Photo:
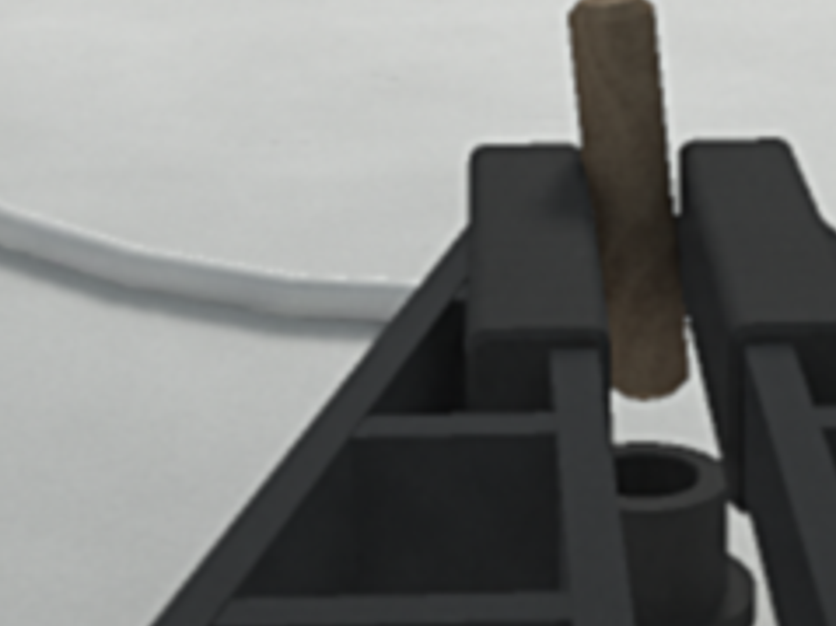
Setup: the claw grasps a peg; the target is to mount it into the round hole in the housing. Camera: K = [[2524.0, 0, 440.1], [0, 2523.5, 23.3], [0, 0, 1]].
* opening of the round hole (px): (643,474)
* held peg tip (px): (649,389)
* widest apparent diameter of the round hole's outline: 110 px
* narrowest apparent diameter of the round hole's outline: 44 px
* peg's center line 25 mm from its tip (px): (614,47)
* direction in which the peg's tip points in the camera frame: [0.11, 0.97, 0.23]
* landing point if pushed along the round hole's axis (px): (650,512)
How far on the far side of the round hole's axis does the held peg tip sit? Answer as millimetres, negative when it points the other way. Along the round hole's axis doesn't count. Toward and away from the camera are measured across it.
-6.6
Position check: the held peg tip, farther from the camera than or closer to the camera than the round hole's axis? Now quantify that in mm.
closer, 6.6 mm
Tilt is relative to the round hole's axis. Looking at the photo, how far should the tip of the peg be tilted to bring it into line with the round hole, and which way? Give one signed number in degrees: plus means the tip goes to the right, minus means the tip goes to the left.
-4.9°
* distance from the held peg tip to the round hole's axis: 6.7 mm
